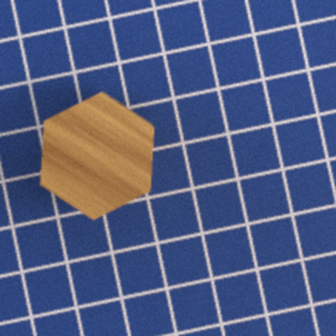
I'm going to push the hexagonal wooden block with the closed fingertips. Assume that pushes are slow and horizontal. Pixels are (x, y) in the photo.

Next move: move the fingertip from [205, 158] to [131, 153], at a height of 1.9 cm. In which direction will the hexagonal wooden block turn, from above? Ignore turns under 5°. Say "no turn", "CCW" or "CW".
no turn
